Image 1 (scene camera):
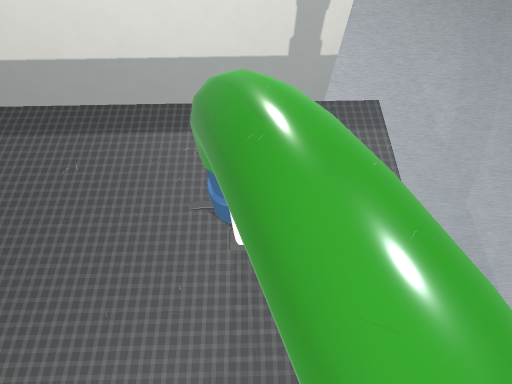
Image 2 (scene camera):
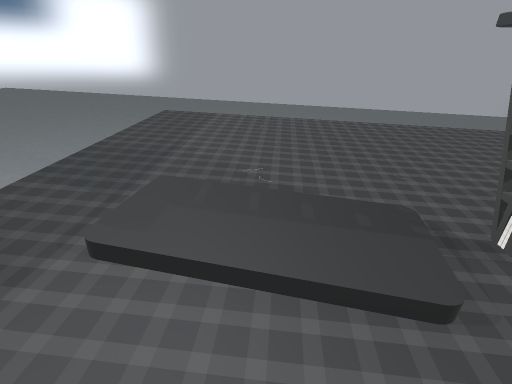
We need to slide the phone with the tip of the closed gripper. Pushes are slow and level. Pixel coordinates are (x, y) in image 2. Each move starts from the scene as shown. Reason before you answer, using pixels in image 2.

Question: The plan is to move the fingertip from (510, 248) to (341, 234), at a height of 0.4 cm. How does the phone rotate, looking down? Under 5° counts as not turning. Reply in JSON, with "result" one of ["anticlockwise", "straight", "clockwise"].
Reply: Center of mass: (266, 228)
Looking along the push, its line passes 0.1 cm right of the center of mass.
That leaves almost no lever to turn it.
Answer: {"result": "straight"}

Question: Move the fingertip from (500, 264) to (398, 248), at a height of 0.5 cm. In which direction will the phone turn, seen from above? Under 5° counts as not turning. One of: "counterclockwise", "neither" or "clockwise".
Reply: Center of mass: (266, 228)
The line of the push goes through the center of mass.
That leaves almost no lever to turn it.
Answer: neither
